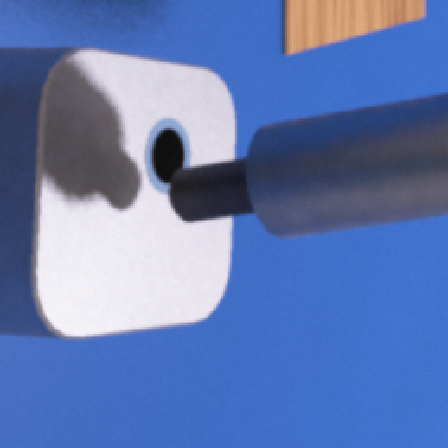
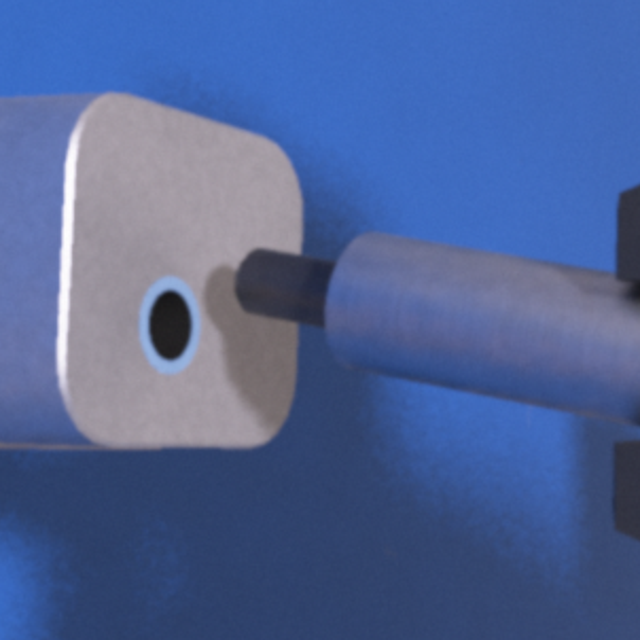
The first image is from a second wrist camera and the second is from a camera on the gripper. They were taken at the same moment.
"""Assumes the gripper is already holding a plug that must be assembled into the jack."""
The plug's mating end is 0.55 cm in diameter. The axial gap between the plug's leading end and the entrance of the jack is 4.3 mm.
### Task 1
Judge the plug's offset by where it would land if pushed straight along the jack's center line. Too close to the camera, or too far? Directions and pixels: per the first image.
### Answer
Too close.
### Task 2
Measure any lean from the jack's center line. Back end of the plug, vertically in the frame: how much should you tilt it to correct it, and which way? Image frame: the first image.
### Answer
9°, down
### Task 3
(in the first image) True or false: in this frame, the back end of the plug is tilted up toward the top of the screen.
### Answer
True
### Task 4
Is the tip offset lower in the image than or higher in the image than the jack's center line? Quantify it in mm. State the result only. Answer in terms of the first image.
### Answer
lower, 4.0 mm
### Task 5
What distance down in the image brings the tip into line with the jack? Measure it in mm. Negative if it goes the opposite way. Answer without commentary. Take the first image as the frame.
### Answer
-4.0
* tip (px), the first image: x=179, y=196
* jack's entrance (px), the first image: x=168, y=156
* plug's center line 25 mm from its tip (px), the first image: x=410, y=160
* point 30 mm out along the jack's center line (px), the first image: x=437, y=160
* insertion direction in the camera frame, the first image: [-0.95, -0.01, 0.31]
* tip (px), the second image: x=248, y=279
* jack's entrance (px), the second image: x=170, y=325
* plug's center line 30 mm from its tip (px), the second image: x=580, y=340
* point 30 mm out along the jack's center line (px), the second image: x=510, y=327
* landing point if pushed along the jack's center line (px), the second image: x=202, y=279
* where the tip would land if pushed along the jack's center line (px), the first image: x=142, y=195
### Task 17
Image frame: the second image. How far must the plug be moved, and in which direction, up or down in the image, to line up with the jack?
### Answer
3.7 mm down
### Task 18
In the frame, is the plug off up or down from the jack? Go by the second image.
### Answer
up
